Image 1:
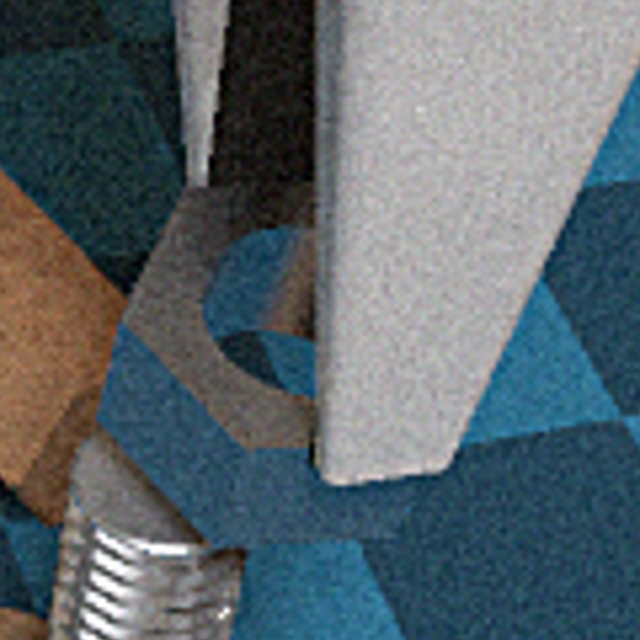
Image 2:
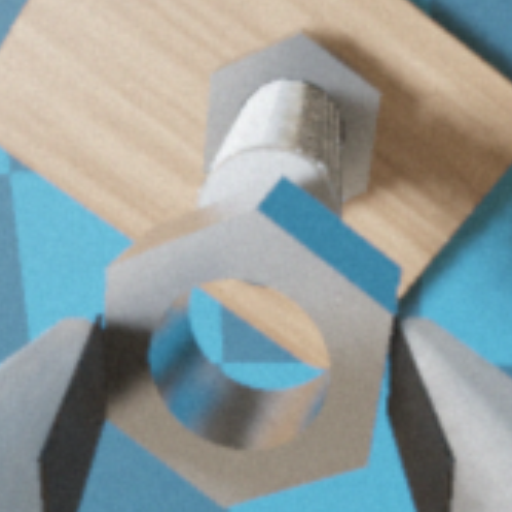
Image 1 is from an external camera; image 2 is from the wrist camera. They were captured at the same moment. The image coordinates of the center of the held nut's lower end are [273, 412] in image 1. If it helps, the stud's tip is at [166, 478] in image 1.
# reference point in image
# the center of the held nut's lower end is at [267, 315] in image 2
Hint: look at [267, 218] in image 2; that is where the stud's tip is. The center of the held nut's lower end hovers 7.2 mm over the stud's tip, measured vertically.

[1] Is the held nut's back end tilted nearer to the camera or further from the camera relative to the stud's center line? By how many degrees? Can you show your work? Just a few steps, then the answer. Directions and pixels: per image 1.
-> Leading end at [273, 412]
10 mm back along its center line: [292, 353]
If it were straight, that would be at [288, 343]
The difference has a component of 8.1 px nearer to the camera
At about 7.11 px/mm, that's 8.1 / 7.11 = 1.1 mm
Its back end leans asin(1.1 / 10) = 6° that way, so its leading end points further from the camera
=> 6° nearer
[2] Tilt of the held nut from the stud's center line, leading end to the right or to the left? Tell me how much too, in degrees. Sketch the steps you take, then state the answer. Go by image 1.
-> Leading end at [273, 412]
10 mm back along its center line: [292, 353]
If it were straight, that would be at [288, 343]
The difference has a component of 5.9 px to the right
At about 10.11 px/mm, that's 5.9 / 10.11 = 0.6 mm
Its back end leans asin(0.6 / 10) = 3° that way, so its leading end points to the left
=> 3° left
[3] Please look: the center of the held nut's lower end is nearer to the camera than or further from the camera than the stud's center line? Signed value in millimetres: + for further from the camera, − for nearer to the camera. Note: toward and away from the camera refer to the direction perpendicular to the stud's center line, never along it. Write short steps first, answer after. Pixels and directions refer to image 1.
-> Image 1: leading end at [273, 412], stud at [166, 478]
Image 2: leading end at [267, 315], stud at [267, 218]
Let g be the gap along the axis, d the offset away from image 1's camera, and s the offset to the right in image 1
s ≈ 9.4 mm
In image 1 it looks 8.5 mm out along the axis: 0.68 g + 0.74 d - 0.02 s = 8.5
In image 2 it looks 3.1 mm across the axis (right is positive): 0.98 d - 0.2 s = 3.1
Solving: g = 7.2 mm, d = 5.1 mm
=> +5.1
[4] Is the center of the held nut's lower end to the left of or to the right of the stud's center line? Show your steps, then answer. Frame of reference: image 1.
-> Leading end at [273, 412], stud at [166, 478]
Gap along the axis ≈ 7.2 mm
Pushed straight on, it lands at [263, 460]
Its miss has a component of 92.4 px to the right
Scale that way ≈ 9.78 px/mm
Offset = 92.4 / 9.78 = 9.4 mm
=> right
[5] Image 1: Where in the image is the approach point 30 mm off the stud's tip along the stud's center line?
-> [203, 268]
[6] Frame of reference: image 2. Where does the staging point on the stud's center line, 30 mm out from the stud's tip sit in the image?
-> [247, 294]
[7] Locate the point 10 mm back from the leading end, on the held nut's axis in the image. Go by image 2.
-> [251, 344]
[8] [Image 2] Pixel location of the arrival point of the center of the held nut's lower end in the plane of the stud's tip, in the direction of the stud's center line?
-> [271, 296]
